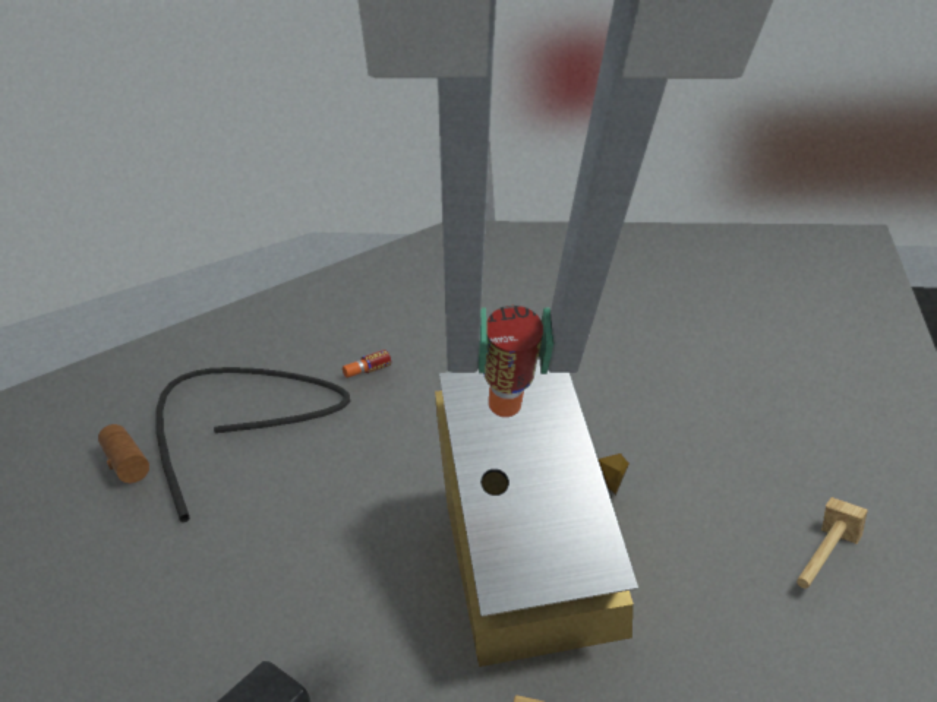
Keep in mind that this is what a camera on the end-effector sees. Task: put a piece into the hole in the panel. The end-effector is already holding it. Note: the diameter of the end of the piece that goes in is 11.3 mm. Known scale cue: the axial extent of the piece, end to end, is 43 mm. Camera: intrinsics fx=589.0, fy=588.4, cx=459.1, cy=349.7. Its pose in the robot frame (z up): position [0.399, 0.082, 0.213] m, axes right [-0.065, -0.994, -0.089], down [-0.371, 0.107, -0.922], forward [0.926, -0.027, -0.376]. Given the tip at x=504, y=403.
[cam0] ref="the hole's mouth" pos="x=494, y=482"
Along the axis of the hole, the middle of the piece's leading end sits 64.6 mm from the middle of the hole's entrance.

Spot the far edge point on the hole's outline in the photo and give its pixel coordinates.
x=496, y=469

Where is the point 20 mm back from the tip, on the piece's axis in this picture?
x=508, y=371

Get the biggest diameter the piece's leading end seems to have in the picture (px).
32 px

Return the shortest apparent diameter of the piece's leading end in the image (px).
28 px

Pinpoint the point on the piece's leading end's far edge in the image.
x=506, y=390

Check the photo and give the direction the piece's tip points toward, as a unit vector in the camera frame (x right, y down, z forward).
[0.00, 0.57, 0.82]

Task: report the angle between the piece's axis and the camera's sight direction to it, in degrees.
29.6°

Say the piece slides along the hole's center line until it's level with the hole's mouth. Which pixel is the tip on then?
x=495, y=478

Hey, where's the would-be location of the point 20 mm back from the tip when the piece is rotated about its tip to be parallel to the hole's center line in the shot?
x=509, y=371

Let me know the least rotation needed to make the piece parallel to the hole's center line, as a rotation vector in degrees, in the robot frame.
[0, 0, 0]

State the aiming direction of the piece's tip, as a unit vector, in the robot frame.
[0.55, 0.04, -0.83]

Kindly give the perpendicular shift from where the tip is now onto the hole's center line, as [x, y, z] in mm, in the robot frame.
[-1.4, 0.3, -0.9]
